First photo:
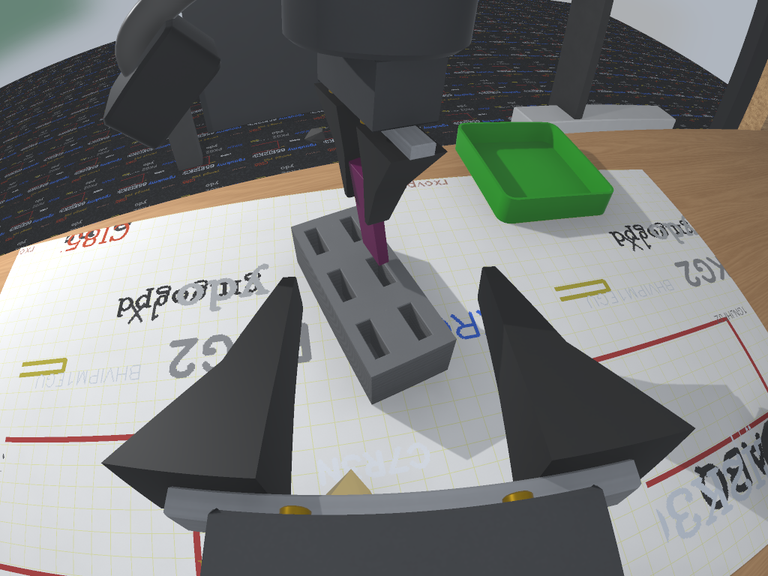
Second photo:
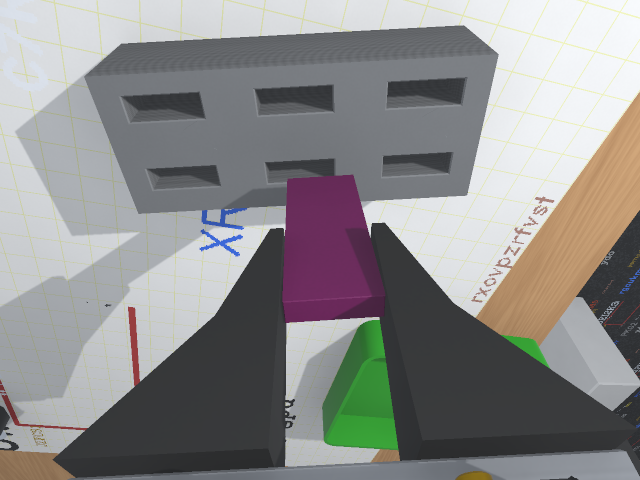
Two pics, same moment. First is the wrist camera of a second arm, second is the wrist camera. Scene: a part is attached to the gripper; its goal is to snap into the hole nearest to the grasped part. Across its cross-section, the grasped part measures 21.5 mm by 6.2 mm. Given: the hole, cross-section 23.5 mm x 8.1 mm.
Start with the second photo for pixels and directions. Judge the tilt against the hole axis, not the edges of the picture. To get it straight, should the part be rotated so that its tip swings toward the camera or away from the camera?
Toward the camera
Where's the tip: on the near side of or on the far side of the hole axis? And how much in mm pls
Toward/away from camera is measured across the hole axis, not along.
near side, 0.2 mm
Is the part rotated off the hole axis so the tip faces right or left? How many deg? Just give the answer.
left, 1°
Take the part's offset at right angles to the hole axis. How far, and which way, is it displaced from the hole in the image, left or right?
6.7 mm right
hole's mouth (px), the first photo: (380, 270)
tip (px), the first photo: (375, 252)
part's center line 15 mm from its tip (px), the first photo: (372, 233)
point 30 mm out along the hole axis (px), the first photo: (381, 232)
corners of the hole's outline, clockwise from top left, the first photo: (366, 259), (378, 255), (396, 281), (383, 286)
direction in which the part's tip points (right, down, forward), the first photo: [0.09, 0.61, 0.79]
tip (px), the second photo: (320, 184)
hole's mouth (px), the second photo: (300, 171)
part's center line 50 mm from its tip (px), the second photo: (331, 281)
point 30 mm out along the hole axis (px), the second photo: (300, 225)
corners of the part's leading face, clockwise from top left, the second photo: (287, 178), (353, 174), (353, 191), (288, 195)
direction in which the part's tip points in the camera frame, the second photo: [-0.05, -0.55, 0.83]
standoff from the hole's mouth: 9.1 mm
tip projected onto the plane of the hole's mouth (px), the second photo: (319, 170)
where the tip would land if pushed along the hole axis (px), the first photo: (375, 262)
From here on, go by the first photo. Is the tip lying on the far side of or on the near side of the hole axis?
far side
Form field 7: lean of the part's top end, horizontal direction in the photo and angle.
Left, 6°
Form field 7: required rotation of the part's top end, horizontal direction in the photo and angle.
Right, 6°
